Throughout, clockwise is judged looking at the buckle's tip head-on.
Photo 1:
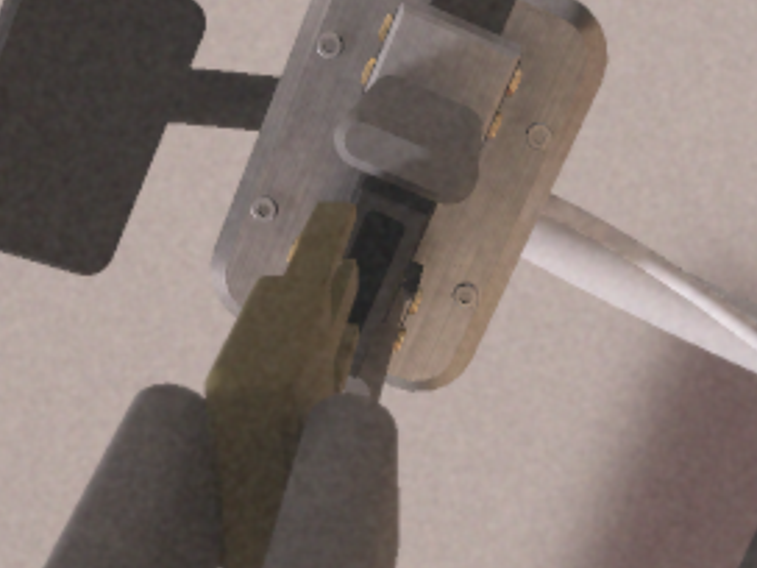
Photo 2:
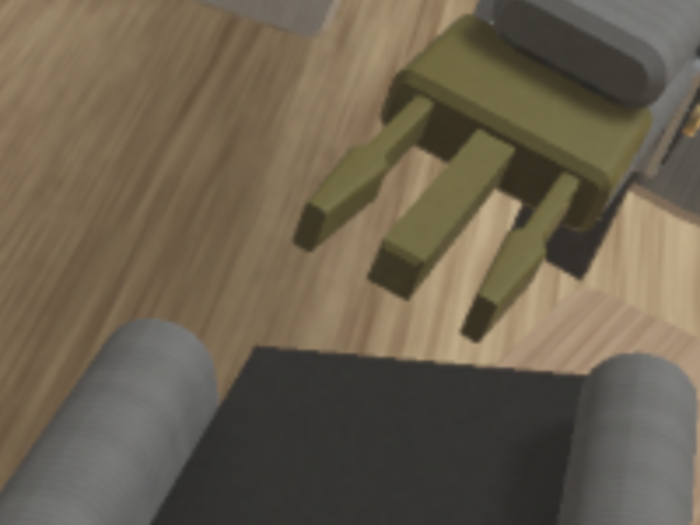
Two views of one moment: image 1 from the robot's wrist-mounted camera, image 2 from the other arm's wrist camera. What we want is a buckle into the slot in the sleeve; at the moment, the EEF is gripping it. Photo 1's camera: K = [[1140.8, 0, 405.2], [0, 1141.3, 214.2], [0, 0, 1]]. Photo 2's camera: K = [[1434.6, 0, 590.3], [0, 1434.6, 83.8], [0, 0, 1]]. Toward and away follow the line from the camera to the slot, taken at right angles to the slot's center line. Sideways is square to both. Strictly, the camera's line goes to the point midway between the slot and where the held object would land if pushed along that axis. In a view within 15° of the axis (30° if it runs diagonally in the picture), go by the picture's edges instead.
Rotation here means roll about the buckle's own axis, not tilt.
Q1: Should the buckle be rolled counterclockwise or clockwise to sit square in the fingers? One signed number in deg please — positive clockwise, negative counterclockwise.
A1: 0

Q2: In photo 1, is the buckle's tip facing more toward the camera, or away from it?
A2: Away

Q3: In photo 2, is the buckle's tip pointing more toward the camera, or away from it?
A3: Toward

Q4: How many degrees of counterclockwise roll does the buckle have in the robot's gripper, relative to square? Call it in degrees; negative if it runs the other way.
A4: 0
